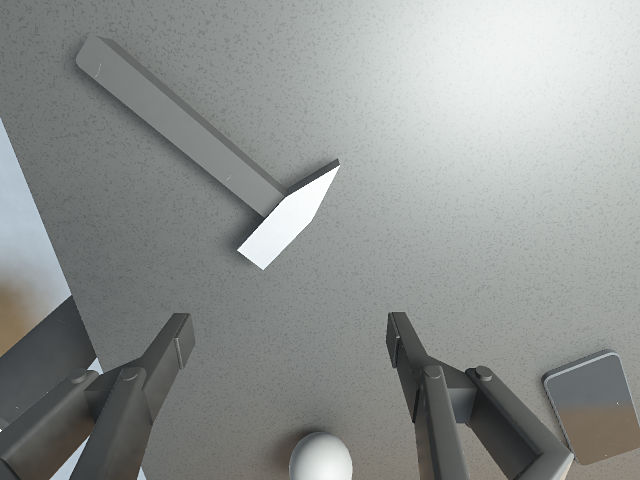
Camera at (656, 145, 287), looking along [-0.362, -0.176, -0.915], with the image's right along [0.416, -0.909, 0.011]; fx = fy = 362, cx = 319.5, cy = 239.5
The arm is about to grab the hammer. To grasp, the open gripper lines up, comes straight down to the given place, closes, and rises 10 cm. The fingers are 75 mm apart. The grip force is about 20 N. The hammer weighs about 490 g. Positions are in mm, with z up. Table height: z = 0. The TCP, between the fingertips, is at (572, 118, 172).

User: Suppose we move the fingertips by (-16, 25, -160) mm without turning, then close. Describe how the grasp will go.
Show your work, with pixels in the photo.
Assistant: Open fingertips: (218, 206) and (313, 206)
Their height above the table: 12 mm
Way in: a finger hits the hammer at (314, 209).
Answer: A finger hits the hammer on the way in.
